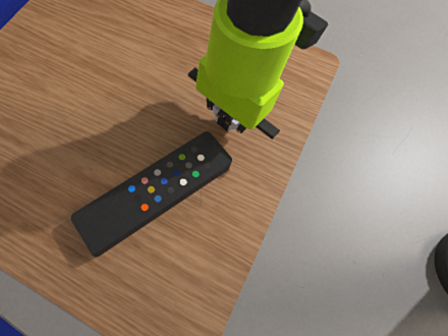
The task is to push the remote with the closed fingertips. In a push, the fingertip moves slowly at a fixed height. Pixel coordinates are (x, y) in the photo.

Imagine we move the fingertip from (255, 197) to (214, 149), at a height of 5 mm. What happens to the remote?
It slides, and turns counterclockwise by about 25° (seen from above).
